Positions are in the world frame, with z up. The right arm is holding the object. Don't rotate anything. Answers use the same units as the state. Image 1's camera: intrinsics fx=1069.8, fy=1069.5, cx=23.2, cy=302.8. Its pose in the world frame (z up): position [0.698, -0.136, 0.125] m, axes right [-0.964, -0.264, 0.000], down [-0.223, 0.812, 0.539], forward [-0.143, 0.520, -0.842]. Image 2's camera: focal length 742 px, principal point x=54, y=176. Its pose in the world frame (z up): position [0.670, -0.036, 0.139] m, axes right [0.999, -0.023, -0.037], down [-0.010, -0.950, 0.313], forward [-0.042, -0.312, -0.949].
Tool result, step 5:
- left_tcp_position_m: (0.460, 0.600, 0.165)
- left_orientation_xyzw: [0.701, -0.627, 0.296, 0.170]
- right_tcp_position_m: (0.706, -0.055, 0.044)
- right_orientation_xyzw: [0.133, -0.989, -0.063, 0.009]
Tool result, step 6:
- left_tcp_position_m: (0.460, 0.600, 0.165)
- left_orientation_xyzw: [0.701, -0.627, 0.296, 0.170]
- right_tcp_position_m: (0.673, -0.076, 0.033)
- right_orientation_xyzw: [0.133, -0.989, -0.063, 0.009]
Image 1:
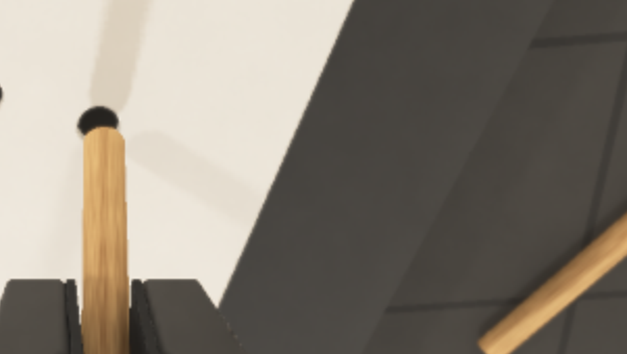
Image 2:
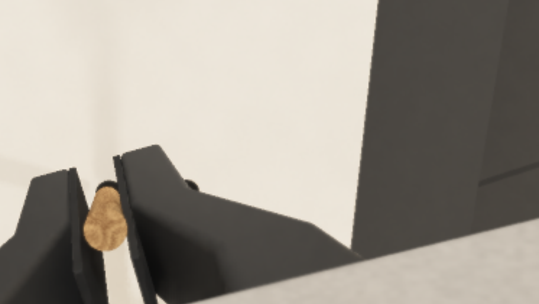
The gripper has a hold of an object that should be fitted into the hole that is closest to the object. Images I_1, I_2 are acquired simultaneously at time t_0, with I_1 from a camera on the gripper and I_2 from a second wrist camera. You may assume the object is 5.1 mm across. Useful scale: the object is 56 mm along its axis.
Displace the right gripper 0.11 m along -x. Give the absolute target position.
(0.563, -0.076, 0.033)
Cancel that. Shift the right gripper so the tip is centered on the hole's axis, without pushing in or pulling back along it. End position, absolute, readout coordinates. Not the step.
(0.673, -0.076, 0.033)
